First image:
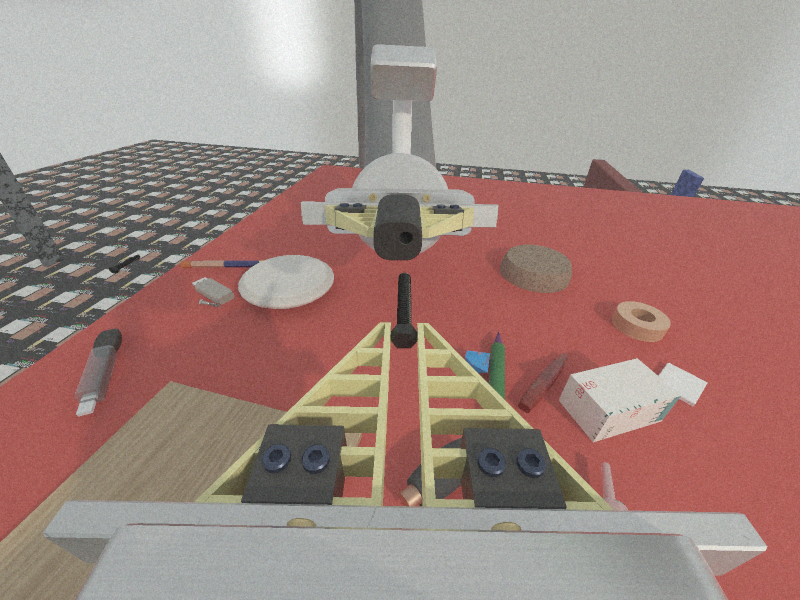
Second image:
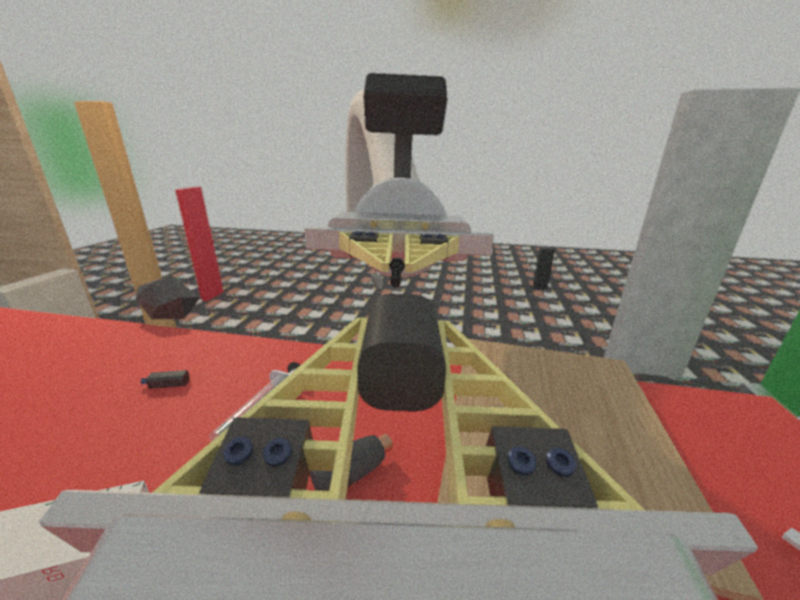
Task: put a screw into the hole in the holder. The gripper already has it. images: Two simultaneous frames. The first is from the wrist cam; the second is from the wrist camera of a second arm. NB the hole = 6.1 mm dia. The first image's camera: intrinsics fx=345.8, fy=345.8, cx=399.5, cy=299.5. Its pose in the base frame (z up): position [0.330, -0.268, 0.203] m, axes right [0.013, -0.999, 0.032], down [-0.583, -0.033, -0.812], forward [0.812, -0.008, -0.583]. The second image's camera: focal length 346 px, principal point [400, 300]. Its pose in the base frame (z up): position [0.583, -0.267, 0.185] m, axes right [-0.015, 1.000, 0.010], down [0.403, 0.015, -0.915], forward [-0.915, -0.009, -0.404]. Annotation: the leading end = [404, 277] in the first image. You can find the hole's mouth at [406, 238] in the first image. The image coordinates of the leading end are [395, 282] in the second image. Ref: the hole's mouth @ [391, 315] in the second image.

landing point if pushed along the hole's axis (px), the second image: [393, 316]
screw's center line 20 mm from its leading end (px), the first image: [404, 312]

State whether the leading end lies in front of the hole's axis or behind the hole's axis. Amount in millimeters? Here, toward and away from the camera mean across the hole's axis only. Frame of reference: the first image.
0 mm
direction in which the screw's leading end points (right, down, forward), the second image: [-0.01, 0.33, -0.94]
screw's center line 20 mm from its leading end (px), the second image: [396, 271]
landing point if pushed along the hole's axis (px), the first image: [404, 238]

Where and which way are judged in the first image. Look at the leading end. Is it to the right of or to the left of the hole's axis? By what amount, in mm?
1 mm left
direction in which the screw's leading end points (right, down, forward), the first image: [0.02, -0.65, 0.76]
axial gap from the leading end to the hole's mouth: 33 mm
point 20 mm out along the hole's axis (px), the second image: [393, 293]

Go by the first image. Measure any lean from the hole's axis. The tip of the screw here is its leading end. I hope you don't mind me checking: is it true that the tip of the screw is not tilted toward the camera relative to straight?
No

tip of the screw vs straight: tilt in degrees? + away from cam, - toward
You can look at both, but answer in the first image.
-4°
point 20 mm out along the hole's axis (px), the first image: [406, 259]

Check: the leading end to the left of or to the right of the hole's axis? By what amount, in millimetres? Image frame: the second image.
1 mm right
